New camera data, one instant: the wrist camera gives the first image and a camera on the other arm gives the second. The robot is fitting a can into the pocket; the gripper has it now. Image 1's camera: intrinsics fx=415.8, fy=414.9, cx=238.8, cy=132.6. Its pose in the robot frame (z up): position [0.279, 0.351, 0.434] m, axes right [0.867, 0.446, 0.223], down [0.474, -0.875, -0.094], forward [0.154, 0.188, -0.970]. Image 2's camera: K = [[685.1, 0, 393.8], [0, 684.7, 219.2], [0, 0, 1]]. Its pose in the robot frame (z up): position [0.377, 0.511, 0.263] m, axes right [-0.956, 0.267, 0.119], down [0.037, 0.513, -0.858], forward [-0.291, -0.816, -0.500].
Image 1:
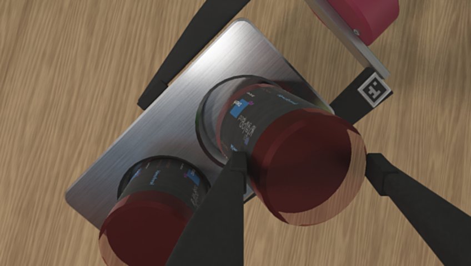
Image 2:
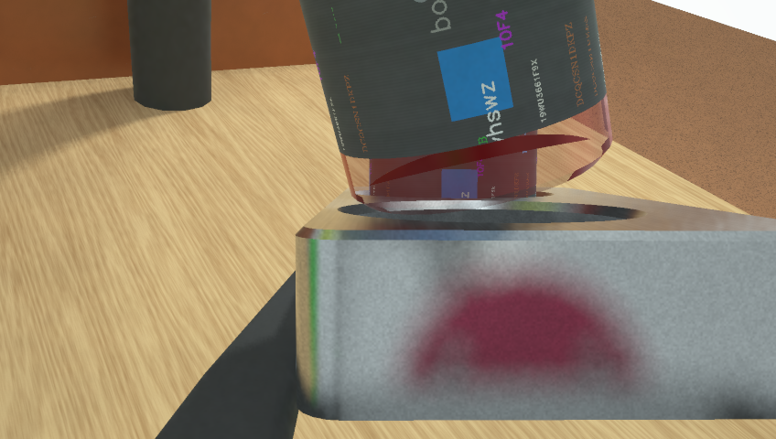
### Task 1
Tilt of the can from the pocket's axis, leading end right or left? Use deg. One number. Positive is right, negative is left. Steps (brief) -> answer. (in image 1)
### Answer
Leading end at [257, 126]
50 mm back along its center line: [295, 157]
If it were straight, that would be at [260, 157]
The difference has a component of 35.2 px right
At about 2.2 px/mm, that's 35.2 / 2.2 = 16.0 mm
Its tail end leans asin(16.0 / 50) = 19° that way, so its leading end points left
=> -19
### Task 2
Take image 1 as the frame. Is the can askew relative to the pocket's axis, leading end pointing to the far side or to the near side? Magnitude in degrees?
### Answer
Near side, 3 deg
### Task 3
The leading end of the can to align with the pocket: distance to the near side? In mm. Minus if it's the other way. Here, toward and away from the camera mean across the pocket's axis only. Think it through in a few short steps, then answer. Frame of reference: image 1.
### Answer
Image 1: leading end at [257, 126], pocket at [246, 126]
Image 2: leading end at [478, 169], pocket at [487, 209]
Let g be the gap along the axis, d the offset away from image 1's camera, and s the offset to the right in image 1
s ≈ 6.1 mm
In image 1 it looks 0.5 mm out along the axis: 0.28 g + 0.96 d - 0.04 s = 0.5
In image 2 it looks 7.6 mm out along the axis: 1.0 g + 0.04 d - 0.06 s = 7.6
Solving: g = 8.0 mm, d = -1.6 mm
=> -1.6
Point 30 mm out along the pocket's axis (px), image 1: [247, 142]
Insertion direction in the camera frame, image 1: [0.01, -0.29, 0.96]
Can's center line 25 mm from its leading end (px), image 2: [452, 39]
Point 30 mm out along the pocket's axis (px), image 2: [490, 58]
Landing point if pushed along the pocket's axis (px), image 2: [478, 211]
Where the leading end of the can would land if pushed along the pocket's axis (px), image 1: [256, 122]
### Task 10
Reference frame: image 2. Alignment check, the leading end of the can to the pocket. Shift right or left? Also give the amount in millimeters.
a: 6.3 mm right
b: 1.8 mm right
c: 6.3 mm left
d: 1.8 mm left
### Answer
b
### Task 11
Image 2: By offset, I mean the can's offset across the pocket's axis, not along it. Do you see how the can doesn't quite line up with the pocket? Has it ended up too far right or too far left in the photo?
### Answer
It's ended up too far left.
